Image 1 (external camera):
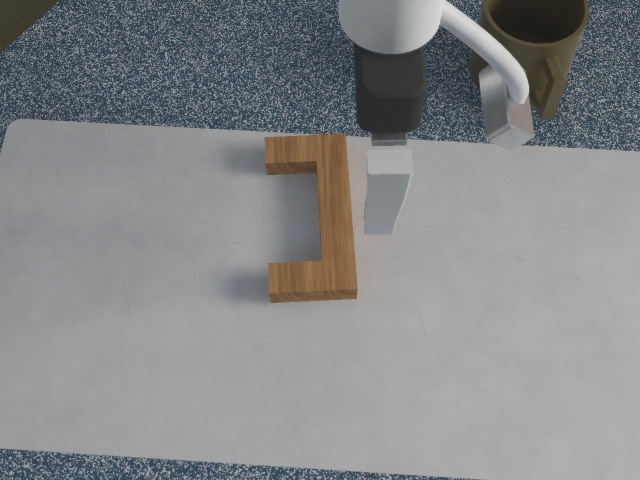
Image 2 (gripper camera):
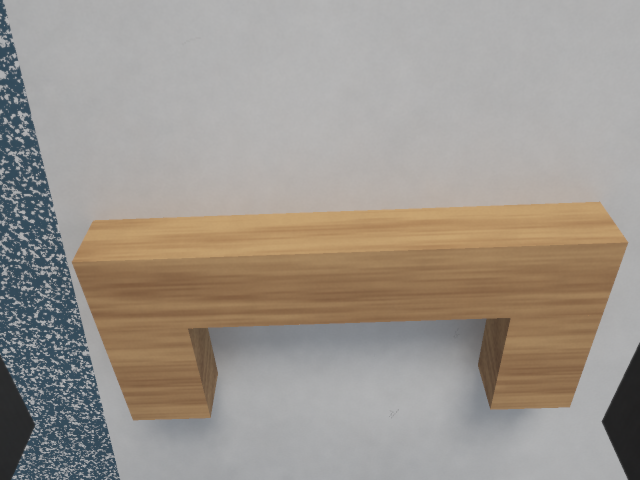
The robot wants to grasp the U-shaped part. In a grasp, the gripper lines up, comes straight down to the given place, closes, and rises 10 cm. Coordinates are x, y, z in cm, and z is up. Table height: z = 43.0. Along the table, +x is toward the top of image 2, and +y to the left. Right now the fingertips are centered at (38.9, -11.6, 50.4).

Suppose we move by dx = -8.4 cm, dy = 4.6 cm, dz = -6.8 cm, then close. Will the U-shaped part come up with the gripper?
Yes.

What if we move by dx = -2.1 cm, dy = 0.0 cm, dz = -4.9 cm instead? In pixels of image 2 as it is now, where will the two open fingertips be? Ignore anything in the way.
(121, 282) and (513, 280)
